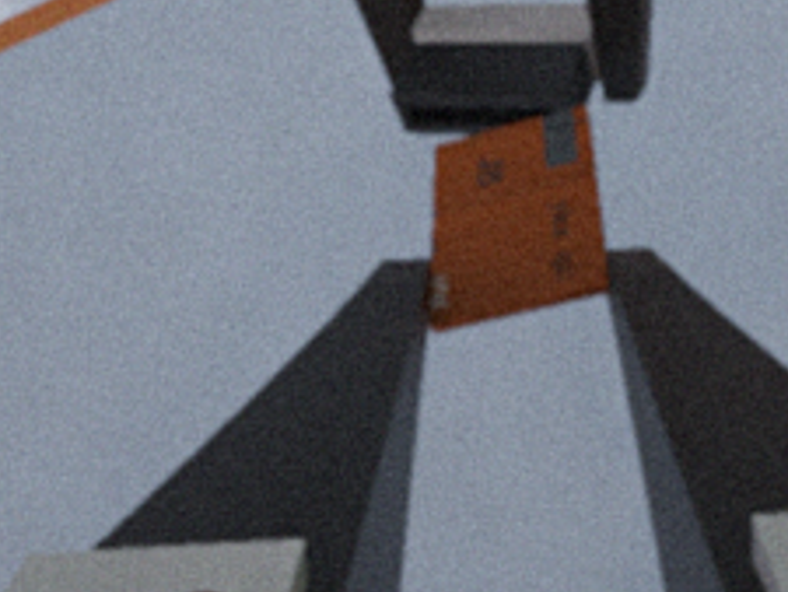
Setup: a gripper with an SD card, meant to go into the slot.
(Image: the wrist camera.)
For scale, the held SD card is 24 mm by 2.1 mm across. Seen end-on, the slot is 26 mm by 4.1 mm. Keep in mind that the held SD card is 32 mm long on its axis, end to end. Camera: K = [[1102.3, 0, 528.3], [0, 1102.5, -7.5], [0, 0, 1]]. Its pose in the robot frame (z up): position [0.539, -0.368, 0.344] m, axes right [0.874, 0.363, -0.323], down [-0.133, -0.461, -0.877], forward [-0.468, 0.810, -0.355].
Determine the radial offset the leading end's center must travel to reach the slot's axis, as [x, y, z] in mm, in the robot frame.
[-11.1, 0.9, -4.5]

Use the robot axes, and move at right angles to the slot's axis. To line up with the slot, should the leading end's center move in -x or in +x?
-x

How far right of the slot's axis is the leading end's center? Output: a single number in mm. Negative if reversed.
5.3

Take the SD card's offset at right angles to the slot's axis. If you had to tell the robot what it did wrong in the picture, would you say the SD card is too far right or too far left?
I'd say it's too far right.

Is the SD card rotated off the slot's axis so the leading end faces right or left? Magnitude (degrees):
Left, 18.3°

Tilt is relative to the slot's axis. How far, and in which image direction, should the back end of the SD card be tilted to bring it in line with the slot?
18.3° to the left

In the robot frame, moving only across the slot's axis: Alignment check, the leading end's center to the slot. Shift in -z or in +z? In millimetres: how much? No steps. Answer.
-z, 4.5 mm

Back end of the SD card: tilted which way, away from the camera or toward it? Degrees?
Toward the camera, 7.6°

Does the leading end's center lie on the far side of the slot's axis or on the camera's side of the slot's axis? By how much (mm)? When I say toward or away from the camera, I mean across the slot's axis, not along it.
Camera's side, 10.8 mm

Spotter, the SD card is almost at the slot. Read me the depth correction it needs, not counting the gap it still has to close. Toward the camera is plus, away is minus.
-10.8 mm

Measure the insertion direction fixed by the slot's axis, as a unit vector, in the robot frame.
[0.00, 0.98, 0.19]

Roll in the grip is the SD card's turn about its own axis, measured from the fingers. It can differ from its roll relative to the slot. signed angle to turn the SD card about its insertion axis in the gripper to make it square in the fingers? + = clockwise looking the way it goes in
+17.0°

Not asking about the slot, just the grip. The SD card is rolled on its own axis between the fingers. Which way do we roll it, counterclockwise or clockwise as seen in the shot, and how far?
Clockwise, 17.0°
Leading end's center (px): (511, 129)
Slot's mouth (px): (479, 118)
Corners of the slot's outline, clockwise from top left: (404, 107), (550, 111), (556, 130), (412, 125)
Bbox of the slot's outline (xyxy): [404, 107, 556, 130]
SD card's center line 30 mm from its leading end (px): (518, 297)
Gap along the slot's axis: 8.2 mm
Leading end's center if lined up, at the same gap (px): (461, 155)
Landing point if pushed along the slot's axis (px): (527, 91)
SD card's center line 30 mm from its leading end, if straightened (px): (440, 292)
